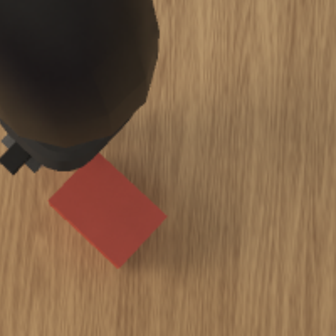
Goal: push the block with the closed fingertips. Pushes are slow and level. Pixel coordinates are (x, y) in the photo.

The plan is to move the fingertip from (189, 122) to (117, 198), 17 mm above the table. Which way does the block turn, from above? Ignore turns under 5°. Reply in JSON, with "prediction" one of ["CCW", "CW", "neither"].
{"prediction": "neither"}
